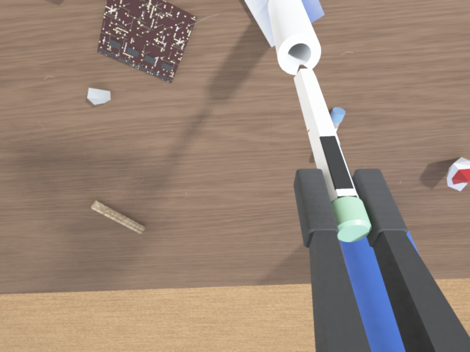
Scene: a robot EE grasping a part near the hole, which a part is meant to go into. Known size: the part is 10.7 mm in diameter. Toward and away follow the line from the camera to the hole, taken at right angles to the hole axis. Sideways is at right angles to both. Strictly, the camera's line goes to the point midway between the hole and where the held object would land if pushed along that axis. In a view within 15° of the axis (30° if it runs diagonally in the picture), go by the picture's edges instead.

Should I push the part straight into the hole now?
Yes. It's lined up and straight, so slide it straight in.

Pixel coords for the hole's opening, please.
(299, 55)

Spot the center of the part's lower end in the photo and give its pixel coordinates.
(300, 64)

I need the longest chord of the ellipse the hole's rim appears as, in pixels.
26 px

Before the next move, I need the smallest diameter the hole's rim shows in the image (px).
22 px

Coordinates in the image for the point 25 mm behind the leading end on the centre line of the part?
(308, 89)

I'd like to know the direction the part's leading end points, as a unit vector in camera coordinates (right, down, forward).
[0.00, -0.72, 0.69]

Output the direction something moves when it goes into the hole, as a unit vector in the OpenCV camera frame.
[0.00, -0.72, 0.69]

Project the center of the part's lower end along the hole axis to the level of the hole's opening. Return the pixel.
(298, 56)
